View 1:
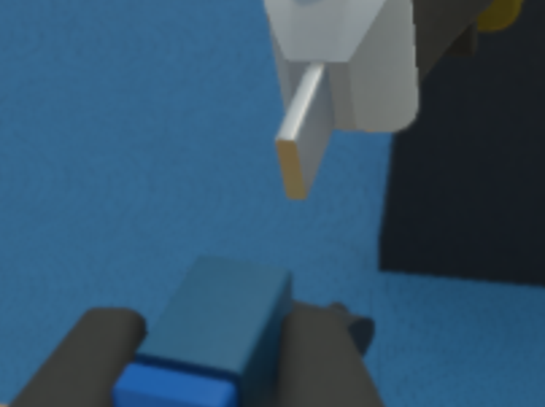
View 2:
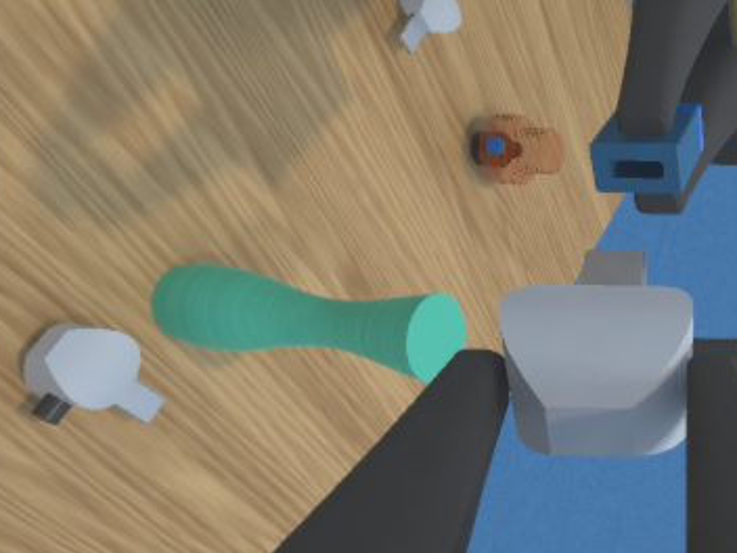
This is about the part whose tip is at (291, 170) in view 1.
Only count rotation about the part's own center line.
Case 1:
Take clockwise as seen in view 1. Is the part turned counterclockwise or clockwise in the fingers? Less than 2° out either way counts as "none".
none
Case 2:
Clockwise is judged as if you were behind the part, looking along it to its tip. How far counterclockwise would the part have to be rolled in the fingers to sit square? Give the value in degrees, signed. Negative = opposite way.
0
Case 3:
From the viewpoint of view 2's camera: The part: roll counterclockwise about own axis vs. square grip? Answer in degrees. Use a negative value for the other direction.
0
